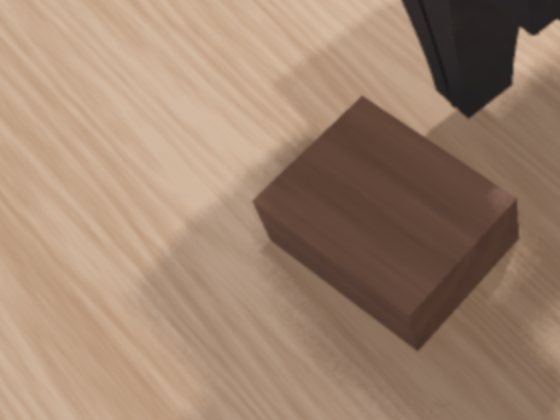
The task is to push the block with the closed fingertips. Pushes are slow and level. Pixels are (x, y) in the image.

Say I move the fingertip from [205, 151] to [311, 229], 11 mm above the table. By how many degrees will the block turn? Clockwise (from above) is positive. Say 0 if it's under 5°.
-11
